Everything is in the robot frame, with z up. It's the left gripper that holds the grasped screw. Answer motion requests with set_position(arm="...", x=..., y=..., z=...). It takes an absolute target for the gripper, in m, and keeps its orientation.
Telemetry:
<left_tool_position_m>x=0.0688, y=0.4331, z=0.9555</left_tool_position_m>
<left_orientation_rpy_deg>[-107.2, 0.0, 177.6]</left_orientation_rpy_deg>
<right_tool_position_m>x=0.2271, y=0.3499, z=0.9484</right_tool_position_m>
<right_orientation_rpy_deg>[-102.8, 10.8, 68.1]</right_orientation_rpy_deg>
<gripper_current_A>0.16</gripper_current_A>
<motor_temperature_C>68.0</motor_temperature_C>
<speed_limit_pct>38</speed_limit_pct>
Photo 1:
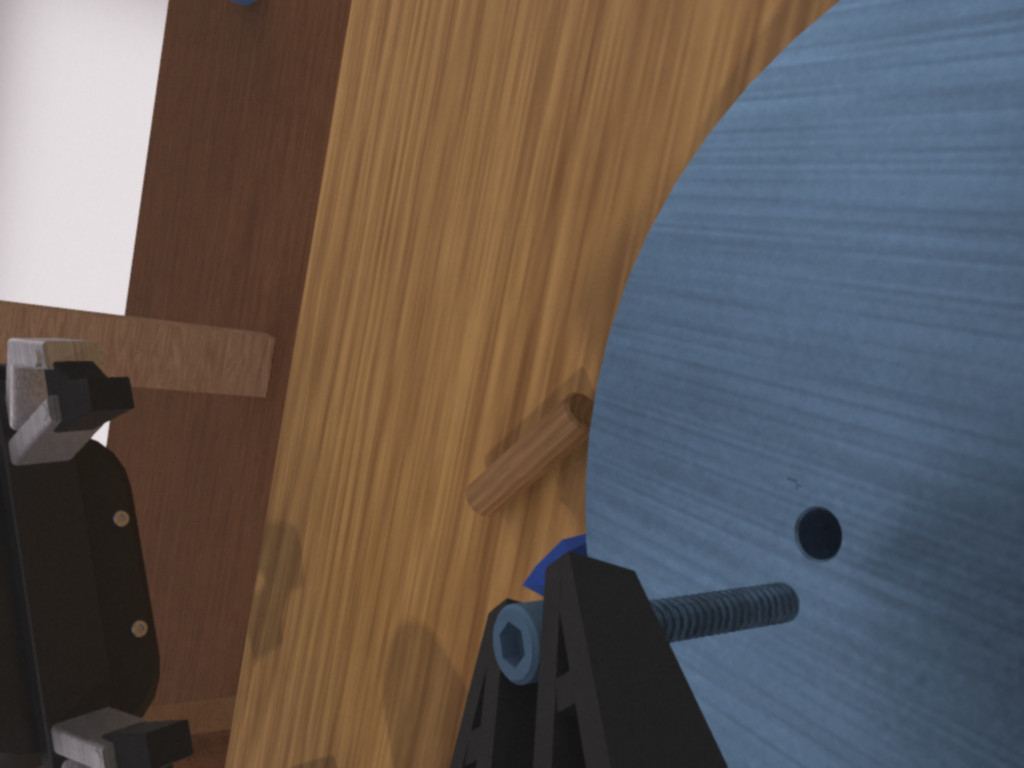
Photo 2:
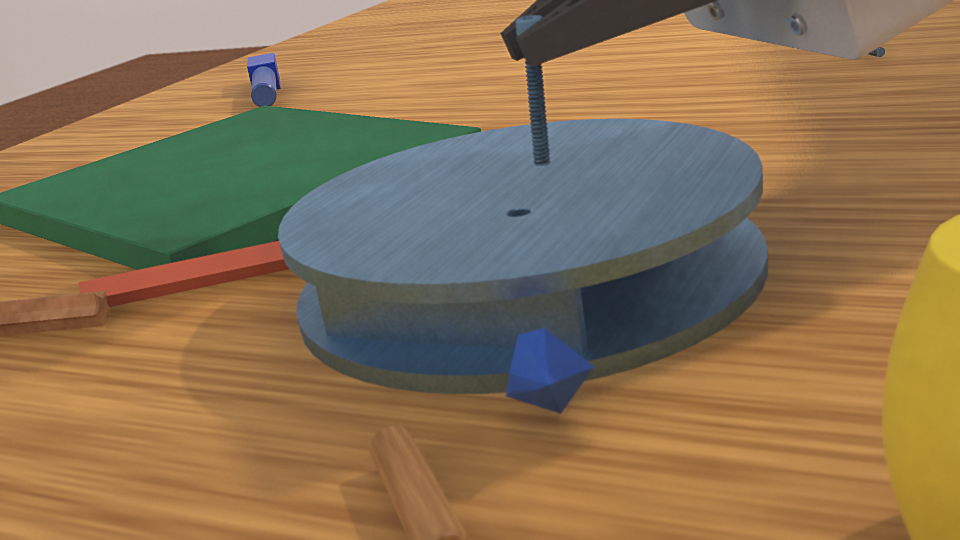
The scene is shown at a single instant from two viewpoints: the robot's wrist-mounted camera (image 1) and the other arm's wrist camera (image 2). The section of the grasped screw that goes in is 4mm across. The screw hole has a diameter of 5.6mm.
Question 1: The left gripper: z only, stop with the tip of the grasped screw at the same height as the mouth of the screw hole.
set_position(arm="left", x=0.0688, y=0.4331, z=0.9455)
